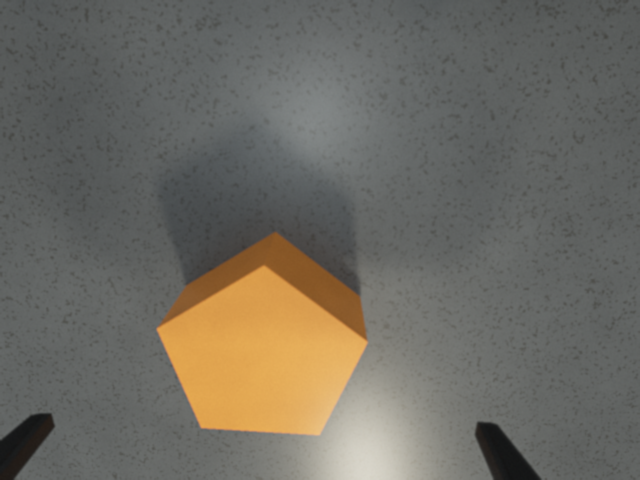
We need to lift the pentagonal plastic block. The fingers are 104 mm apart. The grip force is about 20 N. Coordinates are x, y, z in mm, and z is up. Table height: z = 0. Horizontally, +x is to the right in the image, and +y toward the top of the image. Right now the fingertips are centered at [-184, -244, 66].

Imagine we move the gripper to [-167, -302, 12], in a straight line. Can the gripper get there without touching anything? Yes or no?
Yes

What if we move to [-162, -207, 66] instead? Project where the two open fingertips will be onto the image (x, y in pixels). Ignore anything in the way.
[117, 285] and [600, 294]

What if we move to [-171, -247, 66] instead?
[110, 429] and [528, 437]

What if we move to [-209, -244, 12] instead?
[75, 308] and [358, 313]

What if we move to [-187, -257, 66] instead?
[54, 459] and [456, 468]

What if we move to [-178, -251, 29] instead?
[143, 355] and [453, 361]

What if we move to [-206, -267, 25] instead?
[77, 386] and [367, 391]

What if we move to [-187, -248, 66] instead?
[48, 434] and [462, 442]

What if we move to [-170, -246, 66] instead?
[111, 427] and [530, 435]
